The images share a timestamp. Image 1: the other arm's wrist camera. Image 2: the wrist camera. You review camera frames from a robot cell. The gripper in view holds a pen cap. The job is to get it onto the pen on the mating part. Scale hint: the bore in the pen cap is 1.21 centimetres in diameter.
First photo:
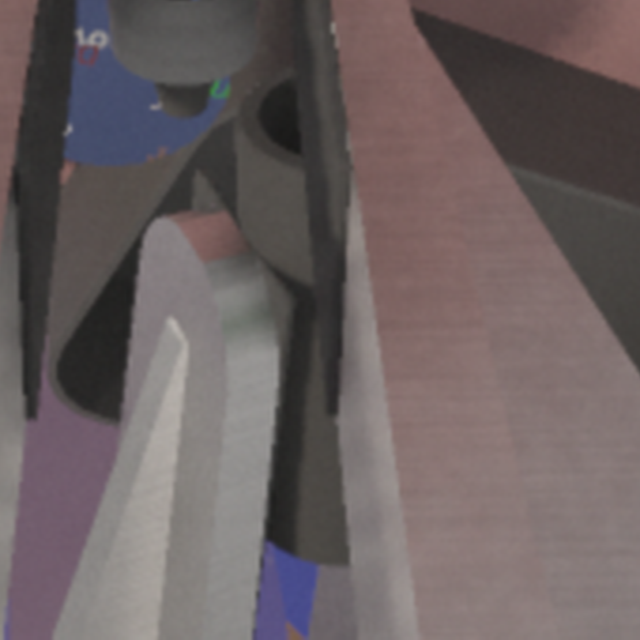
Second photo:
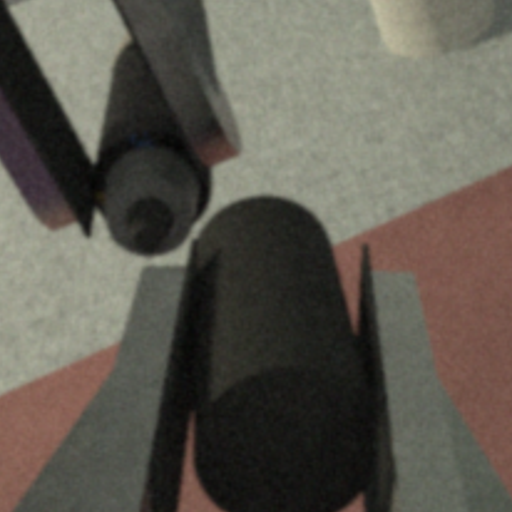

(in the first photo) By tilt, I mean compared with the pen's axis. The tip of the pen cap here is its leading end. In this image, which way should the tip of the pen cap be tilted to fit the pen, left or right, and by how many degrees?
Right, 2 degrees
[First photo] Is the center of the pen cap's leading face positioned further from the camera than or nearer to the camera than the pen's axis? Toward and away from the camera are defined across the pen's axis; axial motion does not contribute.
further
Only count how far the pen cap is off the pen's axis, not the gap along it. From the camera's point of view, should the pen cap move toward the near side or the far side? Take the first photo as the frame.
Toward the near side.
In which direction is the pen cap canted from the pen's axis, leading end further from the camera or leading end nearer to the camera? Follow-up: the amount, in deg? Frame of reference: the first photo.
further, 3°
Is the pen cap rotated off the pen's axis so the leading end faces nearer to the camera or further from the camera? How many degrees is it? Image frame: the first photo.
further, 3°
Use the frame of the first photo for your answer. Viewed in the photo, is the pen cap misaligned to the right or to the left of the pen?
Right
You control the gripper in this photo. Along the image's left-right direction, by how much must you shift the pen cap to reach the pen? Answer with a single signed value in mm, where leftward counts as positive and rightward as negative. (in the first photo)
+11.3 mm
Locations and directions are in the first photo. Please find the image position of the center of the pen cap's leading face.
(338, 113)
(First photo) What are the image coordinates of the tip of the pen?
(183, 103)
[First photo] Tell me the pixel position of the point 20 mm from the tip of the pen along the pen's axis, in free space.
(182, 325)
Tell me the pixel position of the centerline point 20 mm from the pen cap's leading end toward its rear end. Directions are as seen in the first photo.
(337, 333)
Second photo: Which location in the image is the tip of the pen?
(148, 240)
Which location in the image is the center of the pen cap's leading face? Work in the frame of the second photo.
(262, 259)
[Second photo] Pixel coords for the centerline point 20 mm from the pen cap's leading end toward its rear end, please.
(275, 353)
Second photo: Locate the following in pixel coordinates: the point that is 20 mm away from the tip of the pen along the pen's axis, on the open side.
(139, 339)
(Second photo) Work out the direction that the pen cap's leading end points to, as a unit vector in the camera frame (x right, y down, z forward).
[-0.11, -0.32, 0.94]
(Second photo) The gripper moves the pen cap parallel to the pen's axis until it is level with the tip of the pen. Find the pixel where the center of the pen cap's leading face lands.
(260, 238)
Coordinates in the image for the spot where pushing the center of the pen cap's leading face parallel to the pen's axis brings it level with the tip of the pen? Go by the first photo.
(341, 60)
